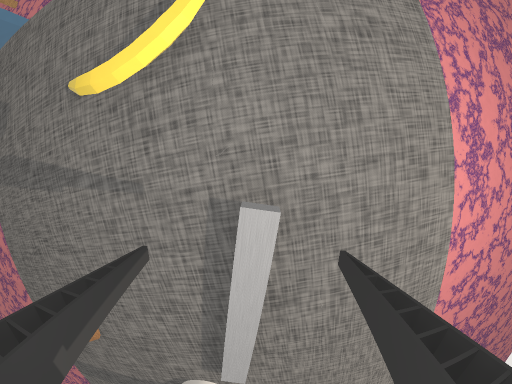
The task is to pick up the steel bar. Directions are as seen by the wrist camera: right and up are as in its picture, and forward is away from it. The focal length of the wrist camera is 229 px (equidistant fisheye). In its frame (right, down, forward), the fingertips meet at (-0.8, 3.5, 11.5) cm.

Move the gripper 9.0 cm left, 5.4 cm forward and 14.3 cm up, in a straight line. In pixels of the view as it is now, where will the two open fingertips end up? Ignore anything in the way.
(102, 80) and (201, 63)

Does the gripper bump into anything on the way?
Yes.

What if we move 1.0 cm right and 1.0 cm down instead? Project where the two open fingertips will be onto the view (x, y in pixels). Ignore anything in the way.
(166, 270) and (354, 272)

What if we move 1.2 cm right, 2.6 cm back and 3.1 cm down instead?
(155, 326) and (371, 327)
